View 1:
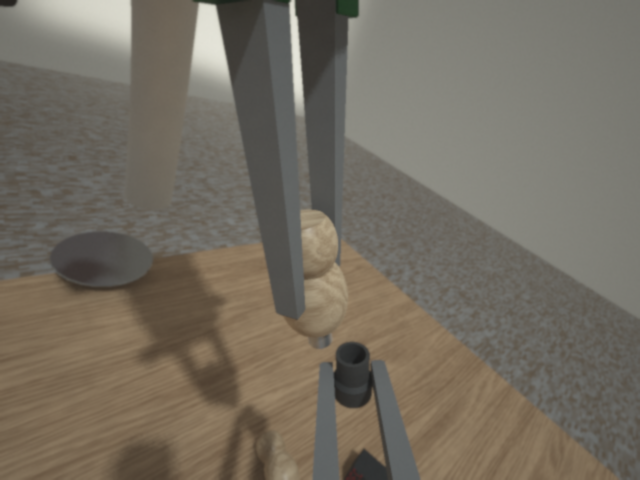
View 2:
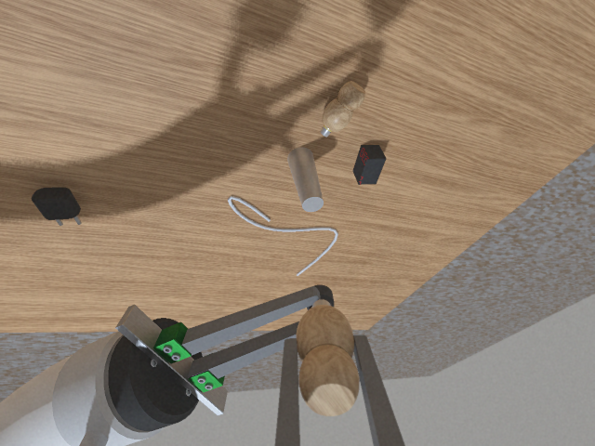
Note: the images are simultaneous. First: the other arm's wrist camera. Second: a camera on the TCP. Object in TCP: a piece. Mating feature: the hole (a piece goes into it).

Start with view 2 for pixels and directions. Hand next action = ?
Swing the piece's tail end 5 degrees further from the camera, pivoting on its tip. Shift the piece 13.9 mm further from the camera. Then guide it straight in.
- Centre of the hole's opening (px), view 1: [352, 353]
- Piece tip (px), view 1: [320, 340]
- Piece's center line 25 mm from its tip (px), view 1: [312, 291]
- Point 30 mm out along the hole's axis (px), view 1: [352, 293]
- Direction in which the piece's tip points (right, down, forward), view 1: [0.13, 0.89, 0.44]
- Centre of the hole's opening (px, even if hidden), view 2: [322, 322]
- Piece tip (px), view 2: [321, 306]
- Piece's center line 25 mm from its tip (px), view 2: [324, 341]
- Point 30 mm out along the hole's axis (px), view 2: [328, 369]
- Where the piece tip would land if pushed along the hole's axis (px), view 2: [321, 303]
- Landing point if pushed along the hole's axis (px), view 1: [320, 345]
